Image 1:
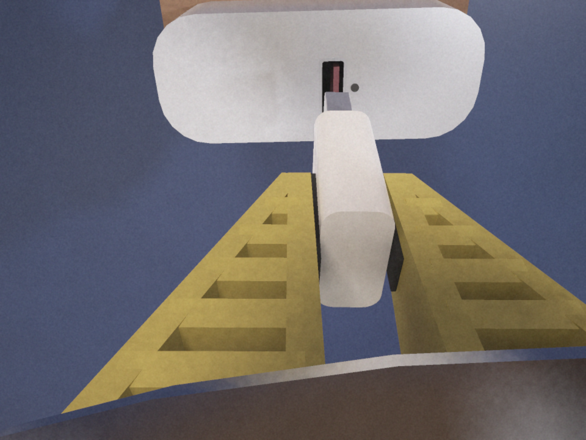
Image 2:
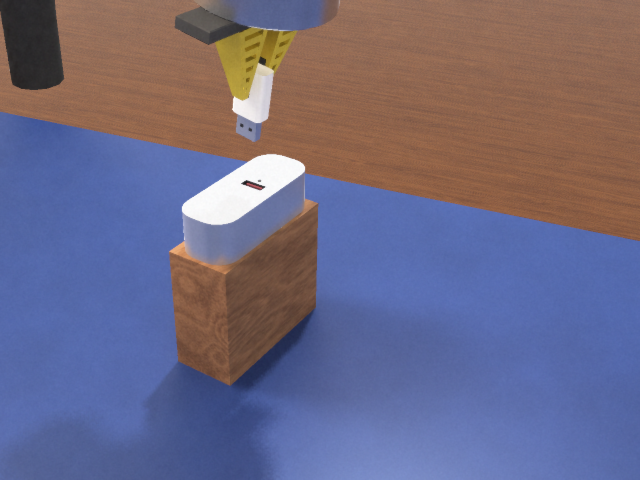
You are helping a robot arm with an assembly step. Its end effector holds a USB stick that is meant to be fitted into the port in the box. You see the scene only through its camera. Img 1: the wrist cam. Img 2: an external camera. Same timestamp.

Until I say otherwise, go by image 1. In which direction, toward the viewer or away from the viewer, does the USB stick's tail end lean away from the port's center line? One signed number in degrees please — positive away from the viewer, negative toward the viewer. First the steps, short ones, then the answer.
If it were straight, the USB stick would be seen about 20° from end-on
It's seen about 29° from end-on
Its tail end leans 29 - 20 = 9° away from the viewer, so its tip points toward the viewer
Answer: 9
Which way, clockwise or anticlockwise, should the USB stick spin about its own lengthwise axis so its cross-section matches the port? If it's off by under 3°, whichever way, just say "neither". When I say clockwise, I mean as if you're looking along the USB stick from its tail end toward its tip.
neither
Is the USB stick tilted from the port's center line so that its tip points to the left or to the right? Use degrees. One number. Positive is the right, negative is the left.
3
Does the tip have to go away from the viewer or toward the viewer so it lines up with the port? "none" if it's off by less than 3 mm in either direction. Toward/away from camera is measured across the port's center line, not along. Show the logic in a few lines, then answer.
Image 1: tip at (334, 121), port at (332, 87)
Image 2: tip at (247, 135), port at (253, 185)
Let g be the gap along the axis, d the offset away from image 1's camera, and s the offset to the right in image 1
s ≈ -1.1 mm
In image 1 it looks 6.0 mm out along the axis: 0.28 g + 0.96 d + 0.02 s = 6.0
In image 2 it looks 24.2 mm out along the axis: 0.87 g - 0.19 d + 0.45 s = 24.2
Solving: g = 28.0 mm, d = -1.9 mm
Answer: none
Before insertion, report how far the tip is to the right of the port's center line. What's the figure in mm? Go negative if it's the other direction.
-1.1
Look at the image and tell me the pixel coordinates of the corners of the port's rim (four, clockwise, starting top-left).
(322, 61), (344, 60), (342, 113), (321, 113)
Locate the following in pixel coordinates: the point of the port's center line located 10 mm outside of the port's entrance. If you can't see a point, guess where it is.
(335, 100)
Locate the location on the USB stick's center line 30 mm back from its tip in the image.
(348, 225)
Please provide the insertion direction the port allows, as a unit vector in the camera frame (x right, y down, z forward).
[0.00, -0.52, 0.85]
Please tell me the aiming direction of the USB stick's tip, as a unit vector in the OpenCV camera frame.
[0.01, -0.65, 0.76]
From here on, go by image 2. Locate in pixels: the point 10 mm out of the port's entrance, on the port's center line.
(252, 167)
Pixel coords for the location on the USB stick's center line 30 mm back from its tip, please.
(253, 81)
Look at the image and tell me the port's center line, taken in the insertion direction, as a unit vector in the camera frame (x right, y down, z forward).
[-0.02, 0.84, 0.54]
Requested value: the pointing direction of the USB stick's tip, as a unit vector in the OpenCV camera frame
[-0.15, 0.78, 0.61]
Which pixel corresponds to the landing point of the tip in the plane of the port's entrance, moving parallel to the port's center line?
(249, 185)
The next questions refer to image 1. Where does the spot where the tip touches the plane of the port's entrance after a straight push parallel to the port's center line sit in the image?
(326, 81)
